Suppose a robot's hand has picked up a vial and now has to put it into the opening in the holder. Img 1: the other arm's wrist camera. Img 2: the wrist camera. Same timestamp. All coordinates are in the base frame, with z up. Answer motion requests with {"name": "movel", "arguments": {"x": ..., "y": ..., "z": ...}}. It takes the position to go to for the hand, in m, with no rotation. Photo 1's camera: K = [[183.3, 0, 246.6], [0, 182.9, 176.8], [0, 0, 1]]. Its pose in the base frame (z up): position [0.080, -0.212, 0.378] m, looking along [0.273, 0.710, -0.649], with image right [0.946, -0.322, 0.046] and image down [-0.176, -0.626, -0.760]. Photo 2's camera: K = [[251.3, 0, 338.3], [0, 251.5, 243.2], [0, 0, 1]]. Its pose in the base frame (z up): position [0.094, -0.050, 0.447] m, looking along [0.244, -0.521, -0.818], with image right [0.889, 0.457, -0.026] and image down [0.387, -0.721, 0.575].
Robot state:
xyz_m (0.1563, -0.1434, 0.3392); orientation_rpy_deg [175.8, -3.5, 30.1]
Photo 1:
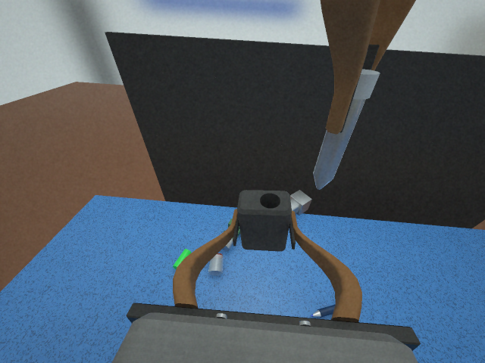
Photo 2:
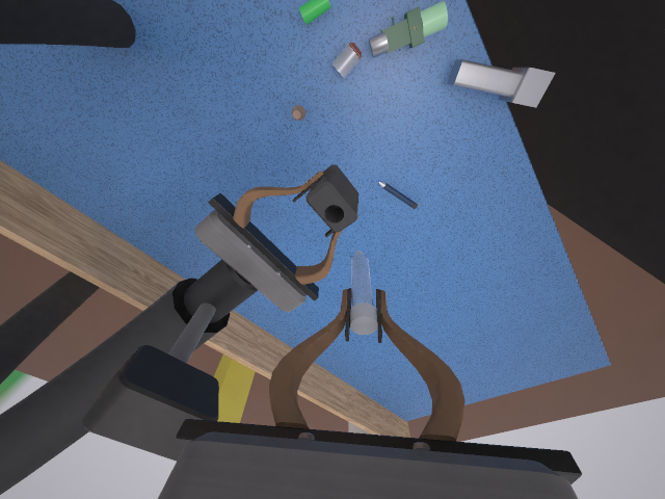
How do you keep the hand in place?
{"name": "movel", "arguments": {"x": 0.1563, "y": -0.1434, "z": 0.3392}}
